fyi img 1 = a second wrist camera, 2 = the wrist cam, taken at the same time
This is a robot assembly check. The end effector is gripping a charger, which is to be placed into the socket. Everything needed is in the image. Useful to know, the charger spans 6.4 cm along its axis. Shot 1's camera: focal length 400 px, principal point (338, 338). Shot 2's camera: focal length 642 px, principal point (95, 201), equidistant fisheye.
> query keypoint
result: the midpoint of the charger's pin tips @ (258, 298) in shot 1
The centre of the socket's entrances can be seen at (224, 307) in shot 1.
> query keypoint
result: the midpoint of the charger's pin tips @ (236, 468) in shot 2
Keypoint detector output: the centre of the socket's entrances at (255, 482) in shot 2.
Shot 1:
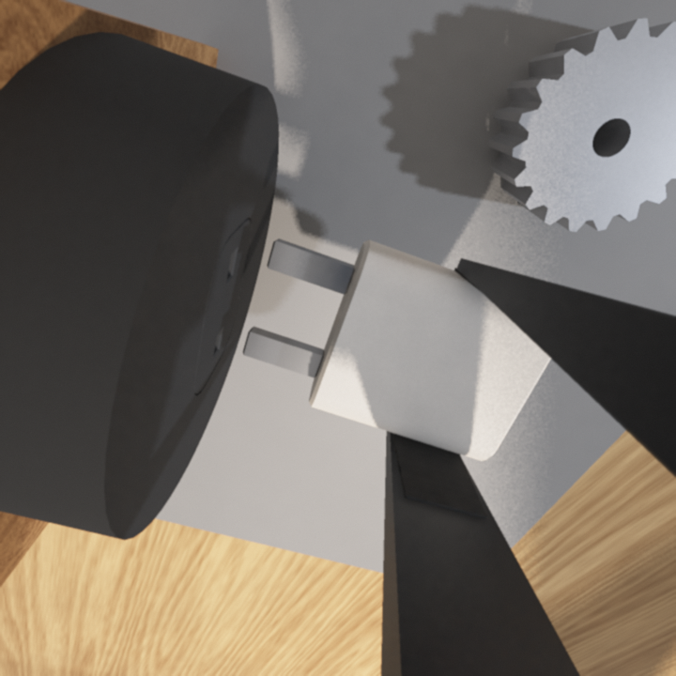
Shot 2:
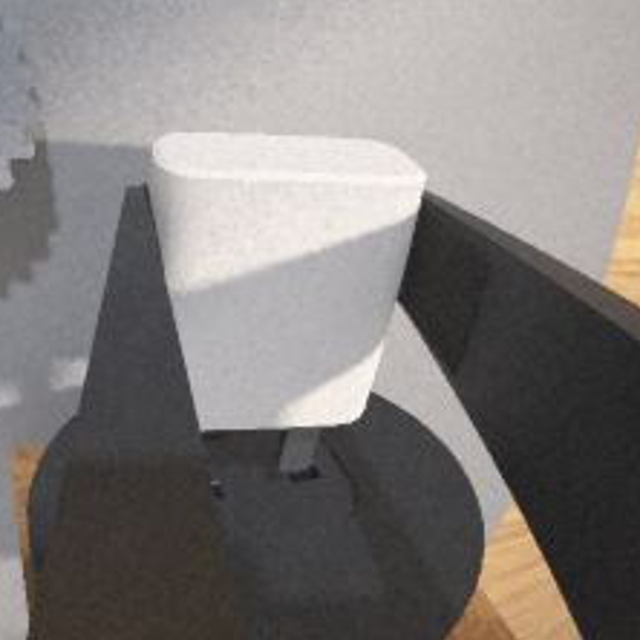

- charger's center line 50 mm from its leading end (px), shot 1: (458, 365)
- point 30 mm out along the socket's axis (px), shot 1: (343, 342)
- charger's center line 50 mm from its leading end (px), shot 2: (279, 240)
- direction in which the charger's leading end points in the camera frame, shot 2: [-0.02, 0.92, 0.39]
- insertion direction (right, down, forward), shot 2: [0.00, 0.93, 0.36]
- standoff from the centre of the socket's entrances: 7.6 mm
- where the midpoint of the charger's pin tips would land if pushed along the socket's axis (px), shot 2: (231, 494)
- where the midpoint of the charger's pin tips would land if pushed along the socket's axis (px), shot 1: (226, 288)
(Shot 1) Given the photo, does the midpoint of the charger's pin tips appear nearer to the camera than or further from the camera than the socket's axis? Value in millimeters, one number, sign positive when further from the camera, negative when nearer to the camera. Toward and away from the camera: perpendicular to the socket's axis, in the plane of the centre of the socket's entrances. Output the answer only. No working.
-4.5
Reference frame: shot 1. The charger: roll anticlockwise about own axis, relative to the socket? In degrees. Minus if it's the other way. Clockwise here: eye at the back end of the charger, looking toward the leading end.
-10
